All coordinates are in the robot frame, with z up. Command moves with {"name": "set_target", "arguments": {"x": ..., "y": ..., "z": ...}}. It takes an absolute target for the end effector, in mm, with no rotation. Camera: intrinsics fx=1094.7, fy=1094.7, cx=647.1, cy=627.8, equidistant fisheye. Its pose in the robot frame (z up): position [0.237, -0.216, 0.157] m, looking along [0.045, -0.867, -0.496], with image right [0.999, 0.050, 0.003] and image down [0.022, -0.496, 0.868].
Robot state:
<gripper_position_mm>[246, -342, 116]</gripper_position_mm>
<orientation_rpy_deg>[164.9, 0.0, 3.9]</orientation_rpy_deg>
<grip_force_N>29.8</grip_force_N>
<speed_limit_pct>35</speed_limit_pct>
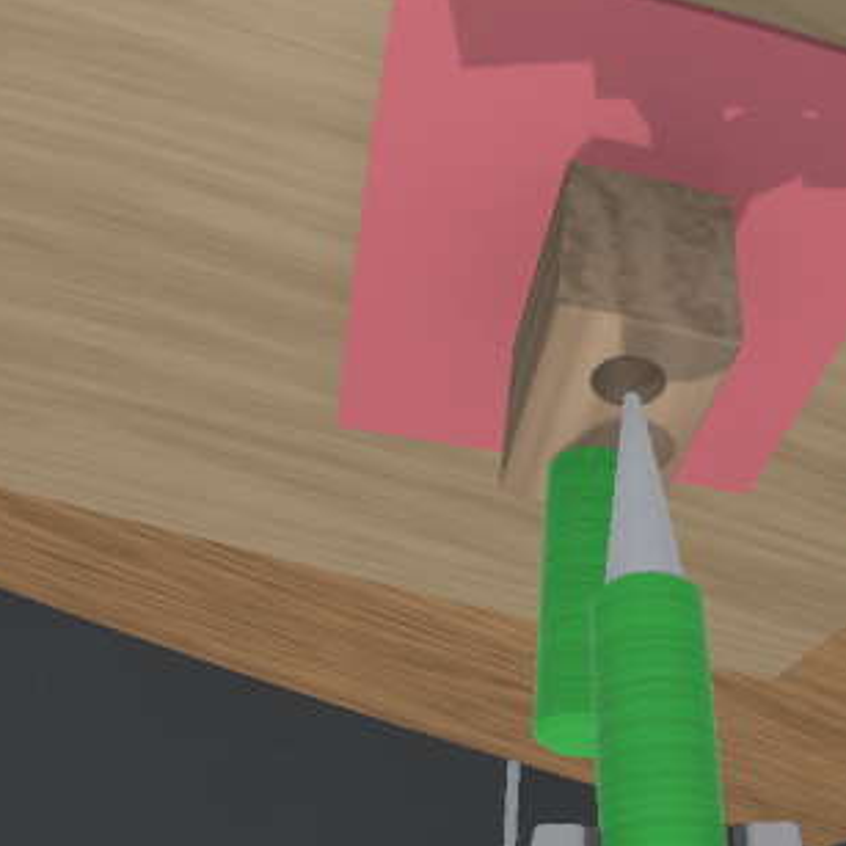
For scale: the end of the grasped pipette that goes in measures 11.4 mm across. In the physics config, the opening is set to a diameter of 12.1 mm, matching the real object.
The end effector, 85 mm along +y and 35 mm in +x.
{"name": "set_target", "arguments": {"x": 281, "y": -257, "z": 116}}

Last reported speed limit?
35%

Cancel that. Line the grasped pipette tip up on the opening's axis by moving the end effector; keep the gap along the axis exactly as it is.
{"name": "set_target", "arguments": {"x": 246, "y": -345, "z": 116}}
